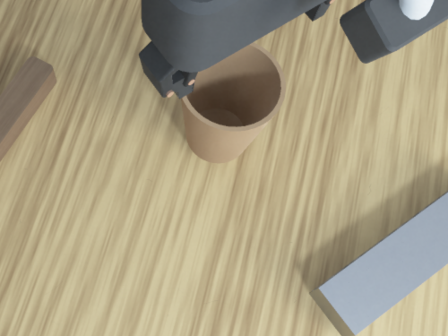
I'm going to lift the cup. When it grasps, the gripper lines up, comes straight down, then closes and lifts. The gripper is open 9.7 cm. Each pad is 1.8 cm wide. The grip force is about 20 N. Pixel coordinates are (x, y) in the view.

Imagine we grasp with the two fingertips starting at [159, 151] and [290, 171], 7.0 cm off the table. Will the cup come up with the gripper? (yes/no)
no
